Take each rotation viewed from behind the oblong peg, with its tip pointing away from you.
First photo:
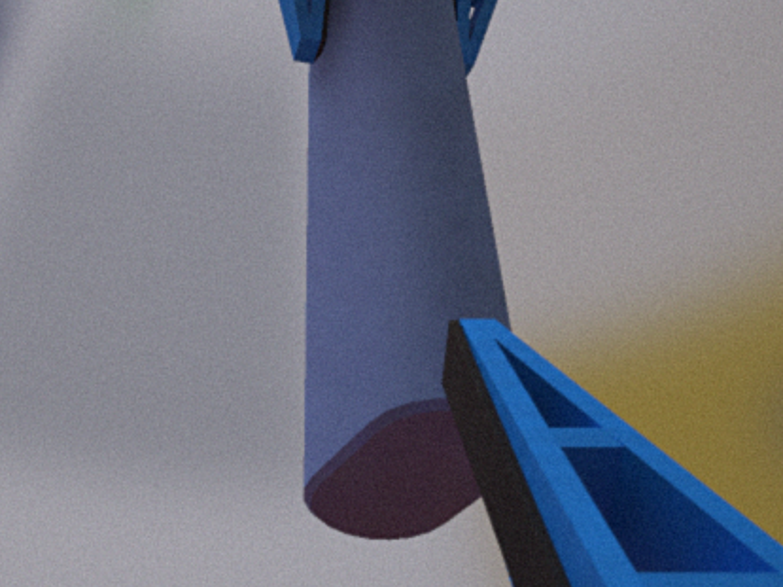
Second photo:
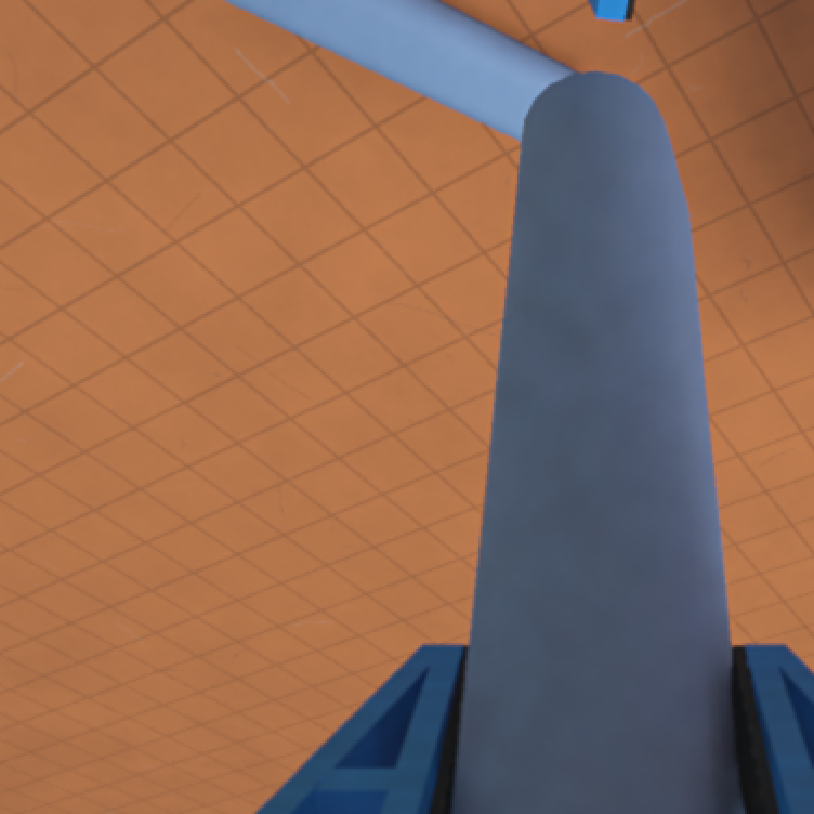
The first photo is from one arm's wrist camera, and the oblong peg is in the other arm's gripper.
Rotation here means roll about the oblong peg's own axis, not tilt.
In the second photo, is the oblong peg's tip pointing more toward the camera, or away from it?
away
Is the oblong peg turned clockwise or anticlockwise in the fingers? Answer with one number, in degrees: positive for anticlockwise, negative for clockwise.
17
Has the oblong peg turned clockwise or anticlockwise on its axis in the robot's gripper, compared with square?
anticlockwise
